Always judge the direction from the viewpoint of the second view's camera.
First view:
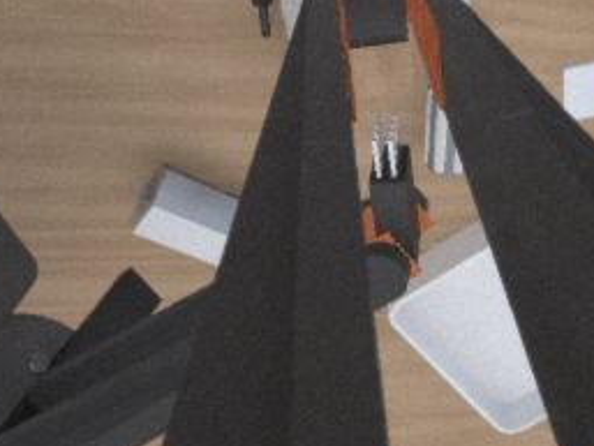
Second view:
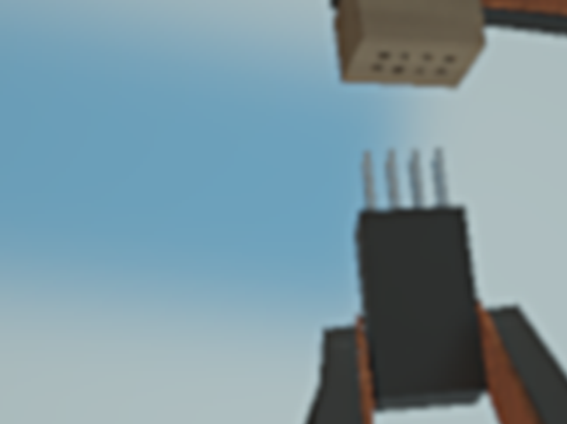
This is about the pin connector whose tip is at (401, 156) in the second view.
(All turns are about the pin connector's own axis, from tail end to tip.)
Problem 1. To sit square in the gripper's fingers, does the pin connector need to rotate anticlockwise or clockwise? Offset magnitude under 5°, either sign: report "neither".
Anticlockwise

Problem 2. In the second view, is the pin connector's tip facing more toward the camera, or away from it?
Away

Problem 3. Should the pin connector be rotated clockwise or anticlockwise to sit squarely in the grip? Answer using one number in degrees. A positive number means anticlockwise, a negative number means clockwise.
7.9
